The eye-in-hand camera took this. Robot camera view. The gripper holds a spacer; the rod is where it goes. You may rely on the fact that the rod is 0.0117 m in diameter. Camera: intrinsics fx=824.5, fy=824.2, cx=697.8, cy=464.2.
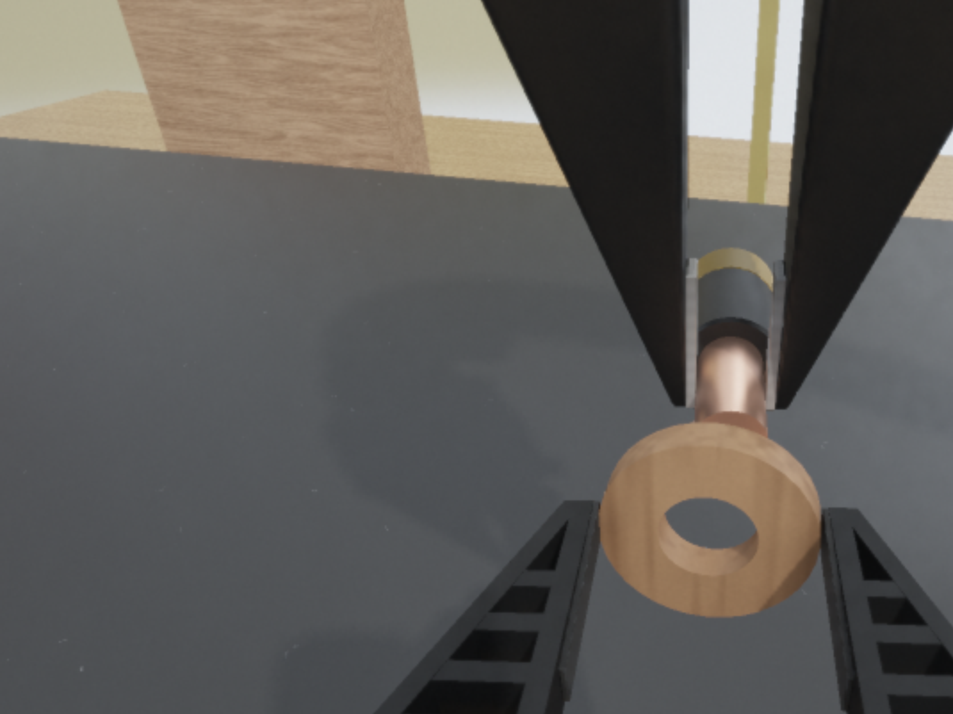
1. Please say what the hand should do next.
Swing the spacer's back end 6° to the right, pivoting on its leading end. Move the spacer 3 mm to the right and 9 mm nearer to the camera. Then guide it straight on.
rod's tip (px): [730, 442]
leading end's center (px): [712, 511]
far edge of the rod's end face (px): [729, 472]
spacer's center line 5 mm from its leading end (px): [708, 532]
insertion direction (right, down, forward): [0.03, -0.59, 0.81]
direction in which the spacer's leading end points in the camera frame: [0.13, -0.58, 0.81]
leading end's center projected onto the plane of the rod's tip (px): [713, 488]
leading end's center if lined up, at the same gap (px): [730, 465]
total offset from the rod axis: 9 mm
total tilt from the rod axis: 6°
